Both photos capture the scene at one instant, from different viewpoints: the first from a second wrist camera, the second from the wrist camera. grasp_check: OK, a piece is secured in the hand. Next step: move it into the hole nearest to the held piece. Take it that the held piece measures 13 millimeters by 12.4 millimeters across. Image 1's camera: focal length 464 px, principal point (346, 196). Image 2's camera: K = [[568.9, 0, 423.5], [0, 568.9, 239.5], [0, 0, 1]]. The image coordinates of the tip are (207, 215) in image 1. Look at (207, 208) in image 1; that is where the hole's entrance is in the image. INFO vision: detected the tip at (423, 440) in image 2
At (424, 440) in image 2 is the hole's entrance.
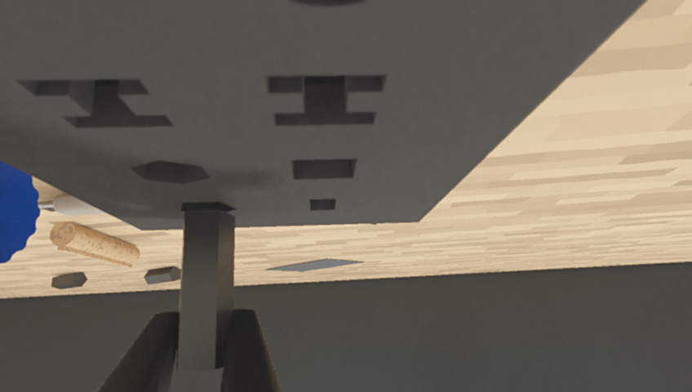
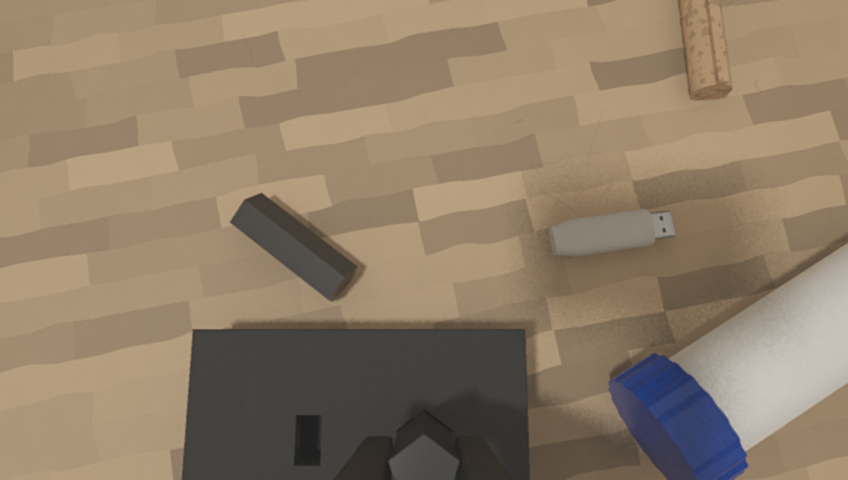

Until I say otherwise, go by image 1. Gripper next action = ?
It's lined up and straight, so push it straight in.
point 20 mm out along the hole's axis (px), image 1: (204, 289)
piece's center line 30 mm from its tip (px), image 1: (203, 340)
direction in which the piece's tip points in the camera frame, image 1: [-0.04, -0.97, 0.25]
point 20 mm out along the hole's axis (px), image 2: (424, 455)
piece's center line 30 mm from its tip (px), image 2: (424, 466)
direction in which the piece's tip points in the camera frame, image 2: [0.00, 0.18, 0.98]
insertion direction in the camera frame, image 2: [0.00, 0.18, 0.98]
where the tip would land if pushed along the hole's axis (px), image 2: (423, 439)
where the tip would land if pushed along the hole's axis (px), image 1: (207, 208)
